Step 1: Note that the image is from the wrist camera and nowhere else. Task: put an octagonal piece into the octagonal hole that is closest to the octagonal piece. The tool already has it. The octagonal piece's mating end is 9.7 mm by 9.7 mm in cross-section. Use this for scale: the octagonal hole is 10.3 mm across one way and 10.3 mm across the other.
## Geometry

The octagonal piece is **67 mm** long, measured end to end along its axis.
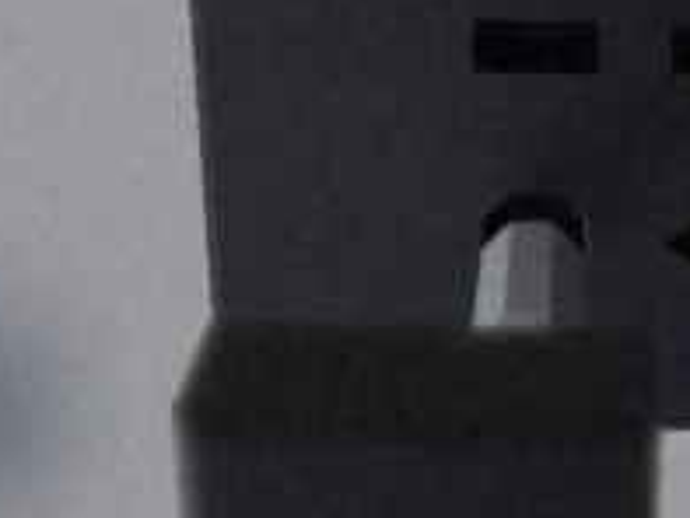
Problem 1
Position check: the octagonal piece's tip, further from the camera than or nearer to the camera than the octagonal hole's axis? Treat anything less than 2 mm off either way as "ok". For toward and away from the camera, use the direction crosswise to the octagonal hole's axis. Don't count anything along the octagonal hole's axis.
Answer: ok

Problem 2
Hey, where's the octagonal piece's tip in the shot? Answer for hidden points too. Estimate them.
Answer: [531, 267]

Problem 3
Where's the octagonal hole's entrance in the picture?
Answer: [534, 241]

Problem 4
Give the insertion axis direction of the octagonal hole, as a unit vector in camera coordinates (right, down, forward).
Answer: [-0.02, -0.44, 0.90]

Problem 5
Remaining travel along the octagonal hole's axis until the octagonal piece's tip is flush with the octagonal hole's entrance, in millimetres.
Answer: 7 mm

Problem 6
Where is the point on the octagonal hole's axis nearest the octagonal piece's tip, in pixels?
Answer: [533, 267]

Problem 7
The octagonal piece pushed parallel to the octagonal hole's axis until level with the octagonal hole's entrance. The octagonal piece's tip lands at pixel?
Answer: [533, 241]
